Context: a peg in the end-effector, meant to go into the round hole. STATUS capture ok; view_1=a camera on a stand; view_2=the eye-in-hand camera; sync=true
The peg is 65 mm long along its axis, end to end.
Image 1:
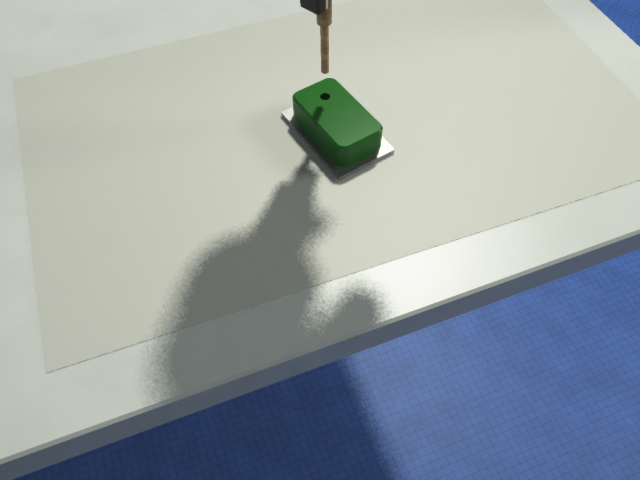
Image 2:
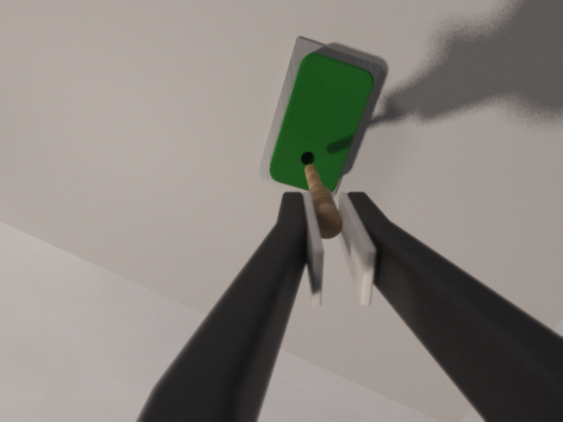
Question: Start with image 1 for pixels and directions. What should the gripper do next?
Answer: It's lined up and straight, so push it straight in.
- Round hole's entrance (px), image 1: (325, 96)
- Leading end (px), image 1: (325, 71)
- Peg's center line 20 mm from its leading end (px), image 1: (324, 46)
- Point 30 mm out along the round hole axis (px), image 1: (324, 62)
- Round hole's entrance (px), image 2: (307, 158)
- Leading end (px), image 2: (310, 169)
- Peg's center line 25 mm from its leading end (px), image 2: (315, 186)
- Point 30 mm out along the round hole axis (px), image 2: (312, 174)
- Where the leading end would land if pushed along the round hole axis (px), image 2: (307, 158)
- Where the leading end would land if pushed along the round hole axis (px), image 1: (325, 96)
